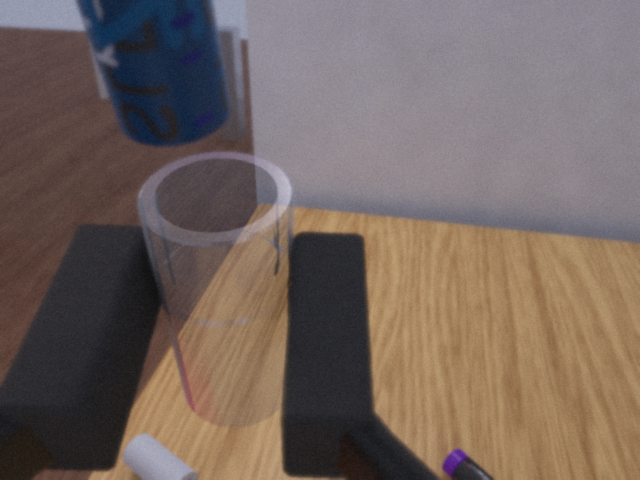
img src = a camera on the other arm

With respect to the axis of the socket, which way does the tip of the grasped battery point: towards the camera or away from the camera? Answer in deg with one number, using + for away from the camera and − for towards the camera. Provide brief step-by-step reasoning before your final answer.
If it were straight, the grasped battery would be seen about 61° from end-on
It's seen about 58° from end-on
Its rear end leans 61 - 58 = 3° towards the camera, so its tip points away from the camera
Answer: 3
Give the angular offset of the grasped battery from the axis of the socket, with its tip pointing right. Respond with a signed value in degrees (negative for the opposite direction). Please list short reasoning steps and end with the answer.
Tip at (176, 115)
10 mm back along its center line: (157, 41)
If it were straight, that would be at (163, 38)
The difference has a component of 6.6 px left
At about 8.84 px/mm, that's 6.6 / 8.84 = 0.7 mm
Its rear end leans asin(0.7 / 10) = 4° that way, so its tip points right
Answer: 4
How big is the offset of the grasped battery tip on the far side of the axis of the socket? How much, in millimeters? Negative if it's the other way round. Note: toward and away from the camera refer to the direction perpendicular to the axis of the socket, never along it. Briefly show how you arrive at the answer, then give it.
Tip at (176, 115), socket at (216, 192)
Gap along the axis ≈ 11.1 mm
Pushed straight in, it lands at (187, 184)
Its miss has a component of 10.8 px away from the camera
Scale that way ≈ 4.18 px/mm
Offset = 10.8 / 4.18 = 2.6 mm
Answer: 2.6
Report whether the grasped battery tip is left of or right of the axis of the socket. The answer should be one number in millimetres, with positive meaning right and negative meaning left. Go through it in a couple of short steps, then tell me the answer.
Tip at (176, 115), socket at (216, 192)
Gap along the axis ≈ 11.1 mm
Pushed straight in, it lands at (187, 184)
Its miss has a component of 27.8 px left
Scale that way ≈ 7.16 px/mm
Offset = 27.8 / 7.16 = 3.9 mm
Answer: -3.9
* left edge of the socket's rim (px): (154, 199)
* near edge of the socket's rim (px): (223, 231)
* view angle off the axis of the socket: 53°
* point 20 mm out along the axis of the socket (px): (200, 54)
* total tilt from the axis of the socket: 6°
